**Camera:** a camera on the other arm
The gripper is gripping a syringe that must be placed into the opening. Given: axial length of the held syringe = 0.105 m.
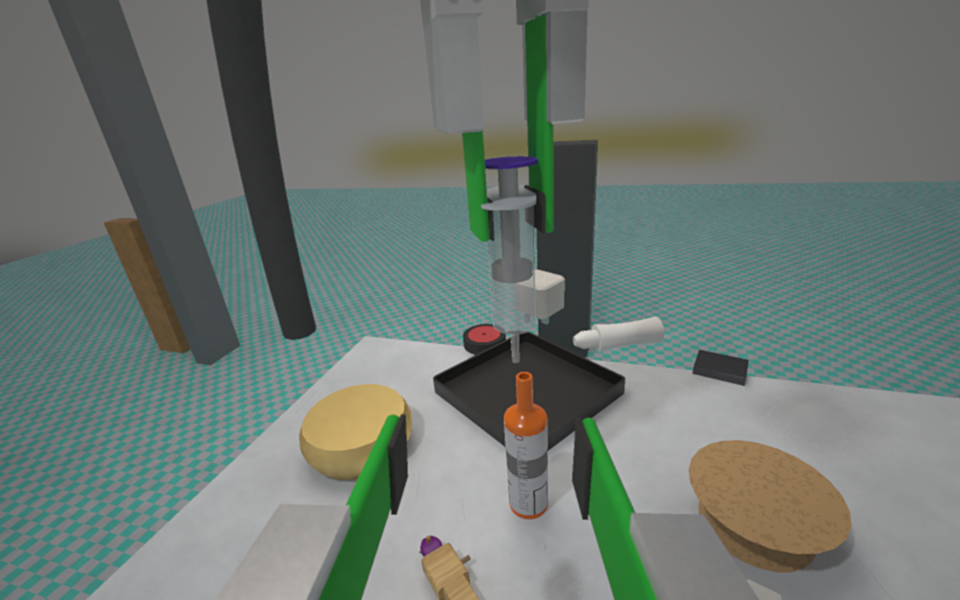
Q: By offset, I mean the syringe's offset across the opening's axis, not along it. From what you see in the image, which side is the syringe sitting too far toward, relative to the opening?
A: The left
